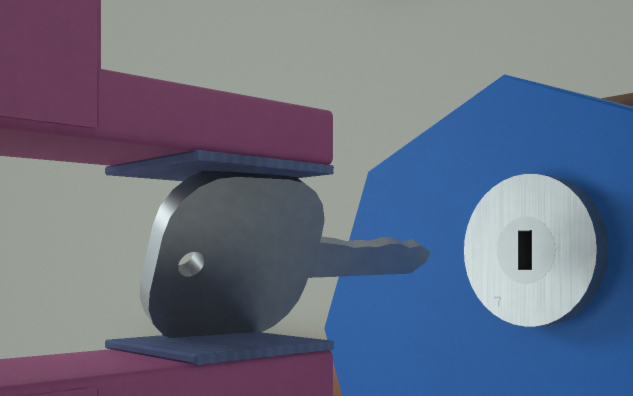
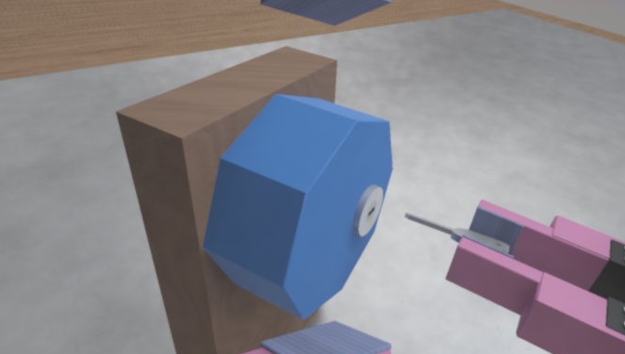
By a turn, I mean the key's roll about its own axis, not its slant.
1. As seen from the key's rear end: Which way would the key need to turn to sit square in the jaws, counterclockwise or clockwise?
counterclockwise
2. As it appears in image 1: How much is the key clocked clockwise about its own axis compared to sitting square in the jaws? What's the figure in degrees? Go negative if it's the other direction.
+29
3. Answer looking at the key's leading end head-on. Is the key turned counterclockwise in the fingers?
yes
